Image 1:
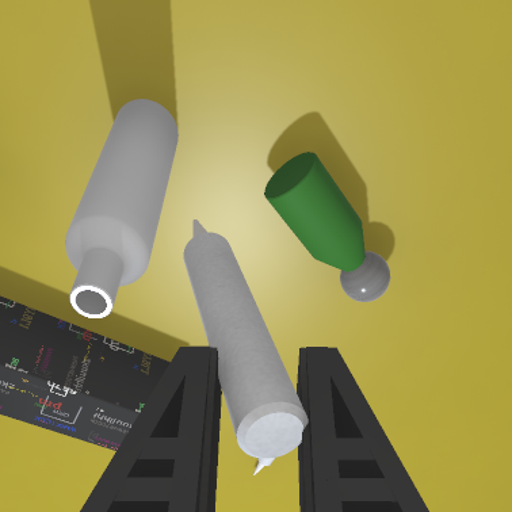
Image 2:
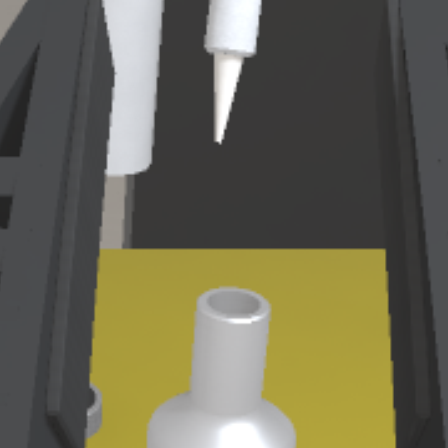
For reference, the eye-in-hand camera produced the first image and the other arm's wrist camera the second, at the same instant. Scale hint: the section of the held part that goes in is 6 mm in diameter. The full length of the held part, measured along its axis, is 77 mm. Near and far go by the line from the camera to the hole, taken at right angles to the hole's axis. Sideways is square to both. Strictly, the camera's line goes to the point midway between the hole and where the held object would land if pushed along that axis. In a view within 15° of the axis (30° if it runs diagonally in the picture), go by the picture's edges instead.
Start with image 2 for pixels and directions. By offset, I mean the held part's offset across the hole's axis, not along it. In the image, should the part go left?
No
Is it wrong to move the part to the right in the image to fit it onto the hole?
No
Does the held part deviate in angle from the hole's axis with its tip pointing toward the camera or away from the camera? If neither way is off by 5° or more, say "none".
Toward
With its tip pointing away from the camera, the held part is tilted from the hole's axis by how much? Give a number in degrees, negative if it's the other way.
-16
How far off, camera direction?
47.0 mm too far from the camera.
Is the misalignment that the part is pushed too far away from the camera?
Yes
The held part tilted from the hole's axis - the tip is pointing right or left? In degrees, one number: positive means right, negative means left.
-2
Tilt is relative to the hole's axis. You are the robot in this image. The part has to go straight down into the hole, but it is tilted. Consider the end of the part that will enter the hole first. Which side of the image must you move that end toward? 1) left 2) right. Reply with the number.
2
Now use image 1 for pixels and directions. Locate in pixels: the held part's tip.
(195, 221)
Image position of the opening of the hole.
(91, 302)
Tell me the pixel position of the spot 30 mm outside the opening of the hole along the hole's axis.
(67, 375)
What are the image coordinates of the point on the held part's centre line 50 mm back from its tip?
(236, 333)
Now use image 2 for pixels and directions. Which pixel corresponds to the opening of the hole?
(233, 302)
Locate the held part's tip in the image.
(218, 142)
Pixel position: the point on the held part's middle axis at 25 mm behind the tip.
(233, 19)
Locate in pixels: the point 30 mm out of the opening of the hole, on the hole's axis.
(249, 131)
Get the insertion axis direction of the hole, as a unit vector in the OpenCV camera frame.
[-0.10, 0.96, 0.28]
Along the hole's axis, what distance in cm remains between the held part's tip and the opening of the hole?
1.20 cm
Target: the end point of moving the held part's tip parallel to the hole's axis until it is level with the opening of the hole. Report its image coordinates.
(213, 197)
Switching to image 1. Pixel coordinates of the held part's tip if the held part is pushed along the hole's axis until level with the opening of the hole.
(199, 195)
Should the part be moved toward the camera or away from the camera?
away from the camera
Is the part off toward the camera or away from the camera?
toward the camera
